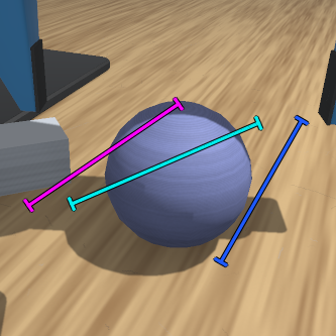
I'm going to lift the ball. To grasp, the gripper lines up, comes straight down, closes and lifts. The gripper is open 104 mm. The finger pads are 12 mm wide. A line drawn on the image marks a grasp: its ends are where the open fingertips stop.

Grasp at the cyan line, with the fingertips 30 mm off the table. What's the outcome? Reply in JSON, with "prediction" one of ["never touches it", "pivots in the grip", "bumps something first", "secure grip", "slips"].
{"prediction": "secure grip"}
